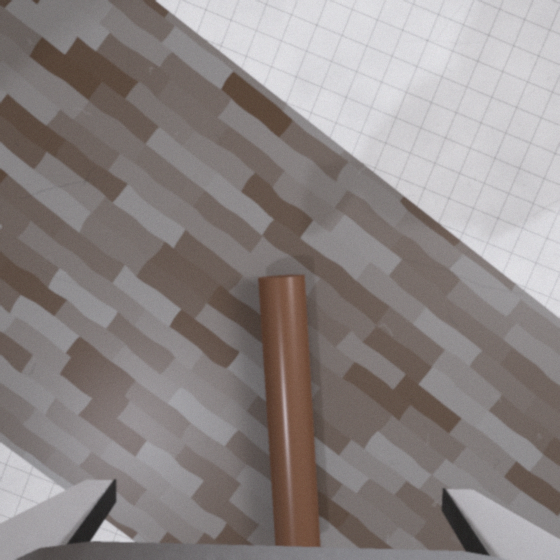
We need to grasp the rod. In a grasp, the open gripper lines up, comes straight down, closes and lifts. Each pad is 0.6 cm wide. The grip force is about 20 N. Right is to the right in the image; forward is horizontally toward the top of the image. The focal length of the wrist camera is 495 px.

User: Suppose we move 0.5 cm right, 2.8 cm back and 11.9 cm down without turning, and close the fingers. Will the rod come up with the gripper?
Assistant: No.

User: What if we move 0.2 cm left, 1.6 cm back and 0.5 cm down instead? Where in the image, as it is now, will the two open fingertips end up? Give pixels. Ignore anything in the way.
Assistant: (117, 543) and (427, 552)

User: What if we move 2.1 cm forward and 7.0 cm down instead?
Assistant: (179, 342) and (383, 347)

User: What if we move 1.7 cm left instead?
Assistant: (45, 490) and (369, 498)
